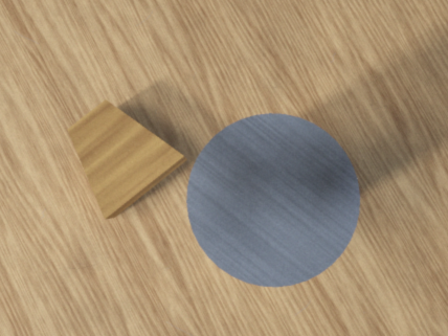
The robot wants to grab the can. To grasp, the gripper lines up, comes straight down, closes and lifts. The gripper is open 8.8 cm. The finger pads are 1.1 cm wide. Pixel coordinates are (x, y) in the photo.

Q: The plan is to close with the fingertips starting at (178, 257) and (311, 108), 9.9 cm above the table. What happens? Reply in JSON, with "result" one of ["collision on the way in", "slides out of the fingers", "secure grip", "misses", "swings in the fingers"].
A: {"result": "secure grip"}
